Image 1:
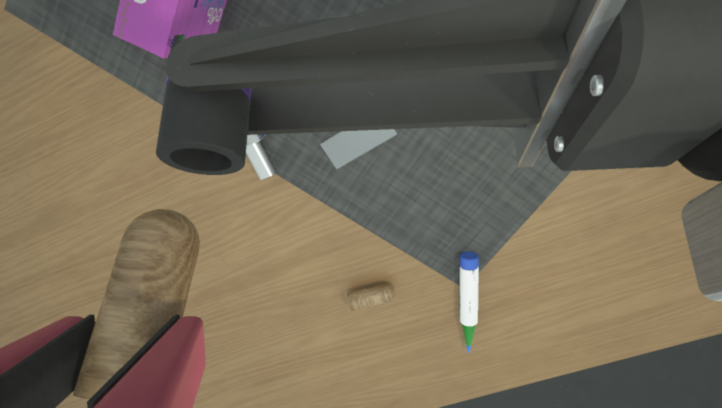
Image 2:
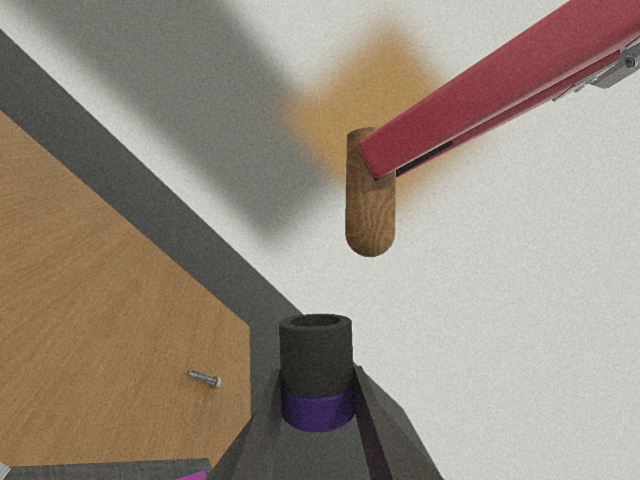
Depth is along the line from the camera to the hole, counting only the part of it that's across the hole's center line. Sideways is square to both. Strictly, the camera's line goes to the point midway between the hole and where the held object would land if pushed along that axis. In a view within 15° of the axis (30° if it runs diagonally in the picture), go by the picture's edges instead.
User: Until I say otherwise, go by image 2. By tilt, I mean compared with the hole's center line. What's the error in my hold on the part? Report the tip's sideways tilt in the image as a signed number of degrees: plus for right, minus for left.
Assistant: -3.3°
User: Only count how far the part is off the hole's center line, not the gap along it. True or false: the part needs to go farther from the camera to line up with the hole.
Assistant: True
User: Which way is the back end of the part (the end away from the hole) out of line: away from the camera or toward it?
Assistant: Away from the camera
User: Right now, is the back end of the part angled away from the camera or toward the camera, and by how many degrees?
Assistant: Away from the camera, 6.2 degrees
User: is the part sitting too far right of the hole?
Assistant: yes
